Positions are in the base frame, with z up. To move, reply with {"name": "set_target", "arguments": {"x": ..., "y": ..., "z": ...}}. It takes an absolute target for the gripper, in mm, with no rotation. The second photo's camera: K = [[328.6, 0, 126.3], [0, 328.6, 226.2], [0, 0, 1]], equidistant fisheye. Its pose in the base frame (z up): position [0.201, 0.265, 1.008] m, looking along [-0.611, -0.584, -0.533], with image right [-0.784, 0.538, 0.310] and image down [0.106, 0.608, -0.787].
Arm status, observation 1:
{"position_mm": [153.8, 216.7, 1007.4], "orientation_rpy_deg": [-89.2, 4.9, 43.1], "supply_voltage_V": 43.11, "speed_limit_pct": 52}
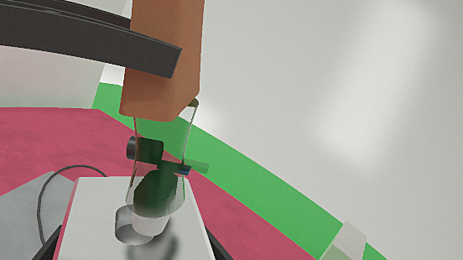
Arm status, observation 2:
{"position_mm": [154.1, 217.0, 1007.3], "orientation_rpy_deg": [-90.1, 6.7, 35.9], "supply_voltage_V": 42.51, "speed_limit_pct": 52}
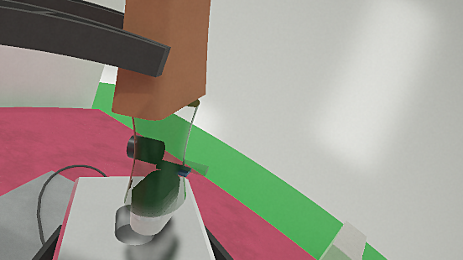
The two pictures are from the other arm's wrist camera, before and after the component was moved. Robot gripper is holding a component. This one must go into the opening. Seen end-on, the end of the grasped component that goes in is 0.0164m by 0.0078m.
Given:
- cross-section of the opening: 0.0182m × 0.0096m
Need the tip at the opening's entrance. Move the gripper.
{"name": "set_target", "arguments": {"x": 157.5, "y": 214.8, "z": 1004.4}}
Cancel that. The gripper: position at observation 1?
[153.8, 216.7, 1007.4]
